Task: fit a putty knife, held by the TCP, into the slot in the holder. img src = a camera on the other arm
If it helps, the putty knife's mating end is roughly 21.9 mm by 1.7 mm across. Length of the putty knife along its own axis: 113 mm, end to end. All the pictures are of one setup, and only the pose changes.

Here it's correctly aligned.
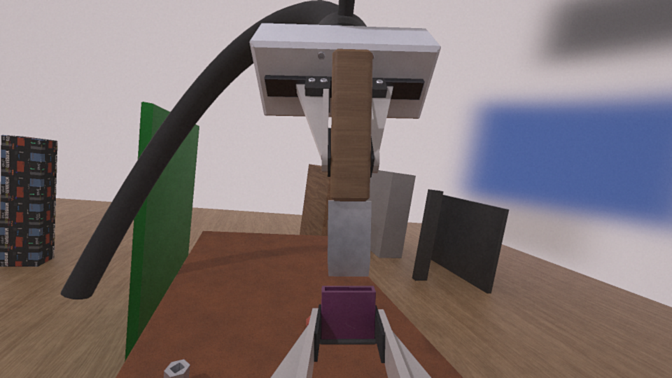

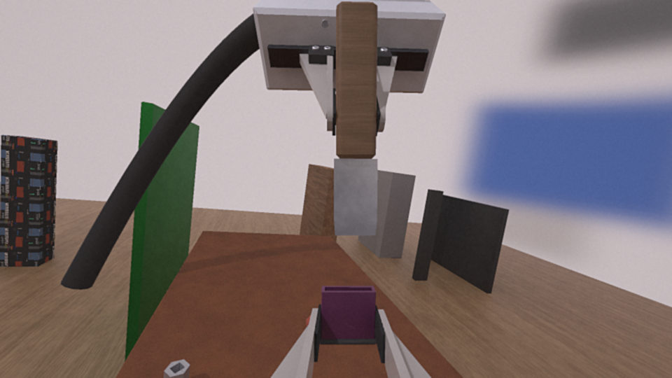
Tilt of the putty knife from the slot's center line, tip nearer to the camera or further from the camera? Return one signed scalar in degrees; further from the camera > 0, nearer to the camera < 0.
1
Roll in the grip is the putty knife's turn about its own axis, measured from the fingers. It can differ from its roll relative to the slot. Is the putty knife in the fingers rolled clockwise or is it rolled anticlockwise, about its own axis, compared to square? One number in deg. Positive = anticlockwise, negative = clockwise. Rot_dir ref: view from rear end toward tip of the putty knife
0
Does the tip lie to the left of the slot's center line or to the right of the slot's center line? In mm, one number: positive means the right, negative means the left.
3.1
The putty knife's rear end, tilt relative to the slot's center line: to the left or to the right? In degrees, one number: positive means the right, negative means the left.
-1
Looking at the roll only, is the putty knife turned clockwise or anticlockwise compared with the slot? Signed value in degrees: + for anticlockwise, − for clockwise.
0
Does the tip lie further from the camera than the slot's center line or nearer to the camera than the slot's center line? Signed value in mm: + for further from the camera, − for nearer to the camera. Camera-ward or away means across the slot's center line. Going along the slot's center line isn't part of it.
0.2
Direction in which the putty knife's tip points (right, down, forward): [0.00, 1.00, 0.07]

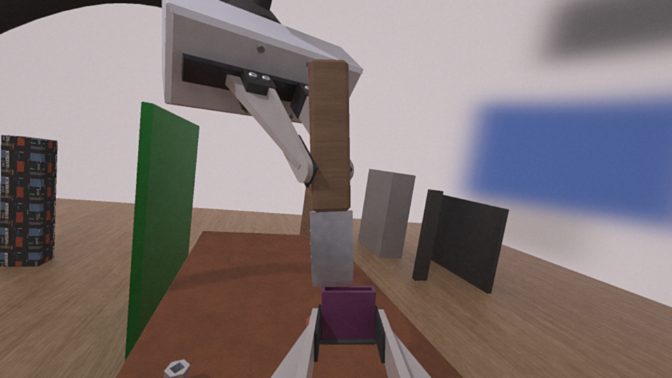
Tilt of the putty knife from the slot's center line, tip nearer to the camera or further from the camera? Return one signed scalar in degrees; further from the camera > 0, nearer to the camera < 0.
1
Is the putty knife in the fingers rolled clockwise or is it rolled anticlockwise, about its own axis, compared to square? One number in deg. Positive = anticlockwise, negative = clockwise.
-29
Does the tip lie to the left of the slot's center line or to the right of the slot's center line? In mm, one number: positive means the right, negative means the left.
-8.1
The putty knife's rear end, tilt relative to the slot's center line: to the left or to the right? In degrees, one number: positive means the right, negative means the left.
-2
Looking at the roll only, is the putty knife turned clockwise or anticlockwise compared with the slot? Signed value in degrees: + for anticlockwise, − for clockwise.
5
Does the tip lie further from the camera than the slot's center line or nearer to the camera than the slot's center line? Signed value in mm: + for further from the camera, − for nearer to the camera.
0.8
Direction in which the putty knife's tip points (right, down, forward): [0.02, 1.00, 0.07]

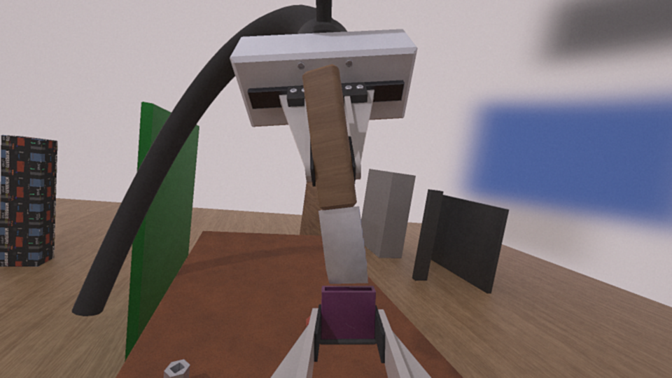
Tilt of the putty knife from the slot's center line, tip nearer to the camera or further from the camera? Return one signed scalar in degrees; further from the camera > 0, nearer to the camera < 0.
-4
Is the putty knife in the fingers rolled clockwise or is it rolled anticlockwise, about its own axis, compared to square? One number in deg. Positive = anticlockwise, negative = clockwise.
-19
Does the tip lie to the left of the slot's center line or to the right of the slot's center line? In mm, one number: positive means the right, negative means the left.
-0.1
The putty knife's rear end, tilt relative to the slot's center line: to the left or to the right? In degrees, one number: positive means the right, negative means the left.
-9
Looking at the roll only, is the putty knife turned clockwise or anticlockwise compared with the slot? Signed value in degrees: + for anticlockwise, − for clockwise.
-19
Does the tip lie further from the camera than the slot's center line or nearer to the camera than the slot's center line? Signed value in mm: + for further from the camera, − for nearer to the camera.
0.0
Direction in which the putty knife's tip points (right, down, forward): [0.13, 0.99, -0.03]

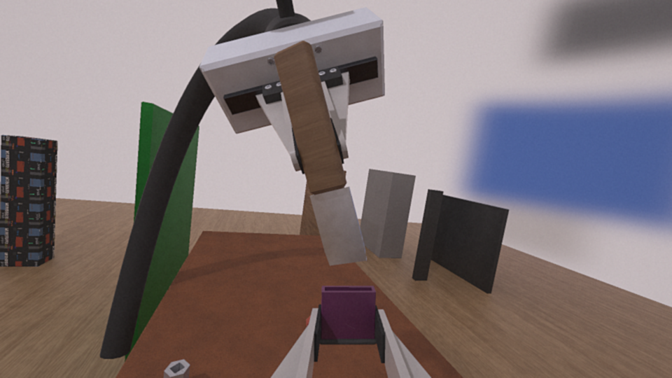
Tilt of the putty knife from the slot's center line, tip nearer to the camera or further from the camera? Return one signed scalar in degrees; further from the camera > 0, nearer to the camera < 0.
1
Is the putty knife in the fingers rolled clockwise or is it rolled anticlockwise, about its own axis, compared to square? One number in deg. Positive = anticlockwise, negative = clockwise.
-20
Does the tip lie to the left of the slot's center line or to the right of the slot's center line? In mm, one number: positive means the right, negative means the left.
-0.4
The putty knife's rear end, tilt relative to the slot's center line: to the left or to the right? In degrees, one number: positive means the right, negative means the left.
-15
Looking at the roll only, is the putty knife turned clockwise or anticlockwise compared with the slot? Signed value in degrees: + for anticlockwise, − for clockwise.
-20
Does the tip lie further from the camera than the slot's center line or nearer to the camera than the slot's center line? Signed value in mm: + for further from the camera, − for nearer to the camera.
2.4
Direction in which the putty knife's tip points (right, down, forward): [0.25, 0.97, 0.06]

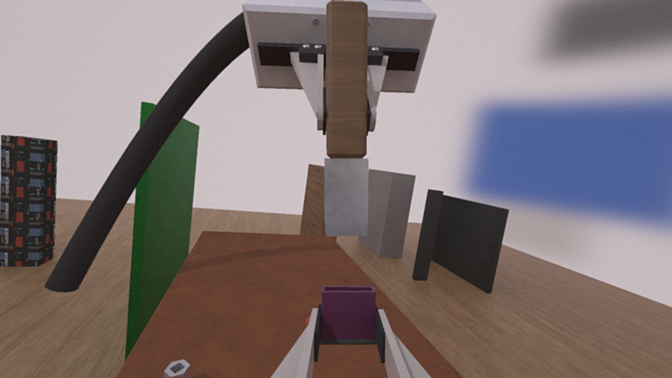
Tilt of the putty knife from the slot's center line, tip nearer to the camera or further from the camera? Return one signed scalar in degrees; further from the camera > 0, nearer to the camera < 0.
0
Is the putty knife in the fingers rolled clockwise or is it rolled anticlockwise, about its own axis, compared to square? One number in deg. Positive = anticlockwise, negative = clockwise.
0
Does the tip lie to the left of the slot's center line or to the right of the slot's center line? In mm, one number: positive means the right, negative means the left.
-1.6
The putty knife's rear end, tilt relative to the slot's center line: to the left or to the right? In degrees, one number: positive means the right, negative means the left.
-1
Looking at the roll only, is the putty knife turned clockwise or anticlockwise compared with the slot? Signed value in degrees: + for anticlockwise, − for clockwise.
2
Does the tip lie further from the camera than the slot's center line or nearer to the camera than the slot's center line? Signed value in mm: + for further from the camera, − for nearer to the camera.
-1.7
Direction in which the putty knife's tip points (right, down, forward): [0.00, 1.00, 0.06]

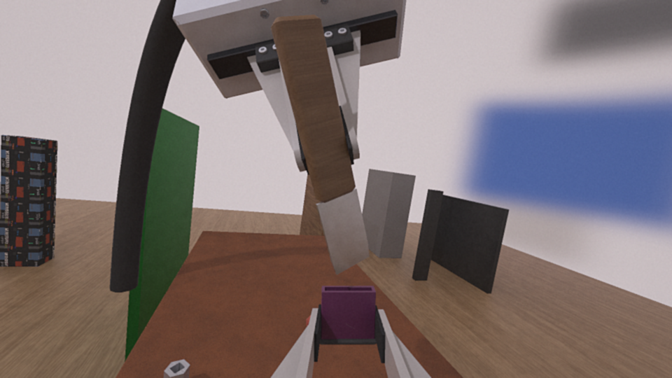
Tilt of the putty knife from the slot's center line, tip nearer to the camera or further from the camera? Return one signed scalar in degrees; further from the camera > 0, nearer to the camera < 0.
16
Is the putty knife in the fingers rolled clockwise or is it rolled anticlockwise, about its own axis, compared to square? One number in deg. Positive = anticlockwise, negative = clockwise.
27
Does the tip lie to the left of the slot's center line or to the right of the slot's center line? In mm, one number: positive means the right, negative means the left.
2.2
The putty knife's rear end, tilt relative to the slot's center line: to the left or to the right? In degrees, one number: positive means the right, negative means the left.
-12
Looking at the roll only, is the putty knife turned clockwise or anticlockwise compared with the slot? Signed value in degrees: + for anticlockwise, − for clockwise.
27
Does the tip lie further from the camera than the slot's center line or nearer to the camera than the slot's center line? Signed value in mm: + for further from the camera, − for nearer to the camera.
0.7
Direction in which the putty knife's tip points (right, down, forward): [0.22, 0.93, 0.31]
